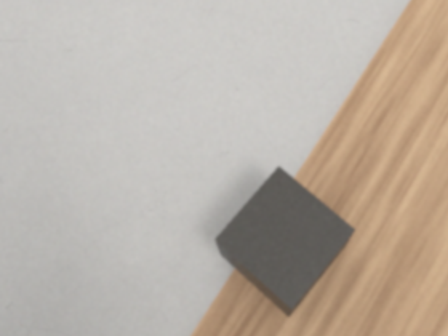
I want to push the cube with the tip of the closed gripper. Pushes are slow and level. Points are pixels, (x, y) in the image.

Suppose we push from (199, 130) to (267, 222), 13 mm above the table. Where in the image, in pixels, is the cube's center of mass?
(284, 243)

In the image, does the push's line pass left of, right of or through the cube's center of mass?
Through it

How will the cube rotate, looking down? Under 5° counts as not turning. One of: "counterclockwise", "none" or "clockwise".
none
